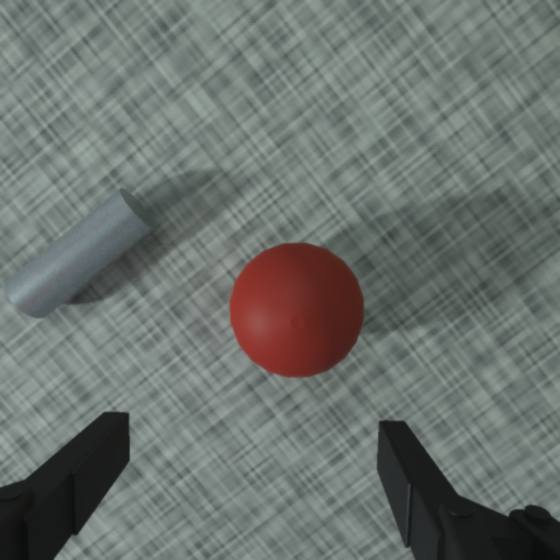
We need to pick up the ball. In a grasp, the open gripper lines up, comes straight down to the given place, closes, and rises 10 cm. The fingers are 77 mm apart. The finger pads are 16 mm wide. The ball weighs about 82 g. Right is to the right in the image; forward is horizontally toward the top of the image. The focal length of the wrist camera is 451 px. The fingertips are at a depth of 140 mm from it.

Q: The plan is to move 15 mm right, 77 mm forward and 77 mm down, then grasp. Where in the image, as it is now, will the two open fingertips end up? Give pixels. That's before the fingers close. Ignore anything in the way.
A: [214, 203] and [381, 207]

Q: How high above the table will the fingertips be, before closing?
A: 34 mm

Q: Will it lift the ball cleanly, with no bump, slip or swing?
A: No

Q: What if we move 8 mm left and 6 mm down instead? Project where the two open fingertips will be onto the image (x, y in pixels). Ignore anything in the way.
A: [110, 428] and [347, 436]

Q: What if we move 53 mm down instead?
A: [173, 381] and [353, 386]

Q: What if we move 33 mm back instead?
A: [133, 535] and [375, 544]

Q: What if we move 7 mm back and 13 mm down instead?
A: [143, 438] and [369, 445]
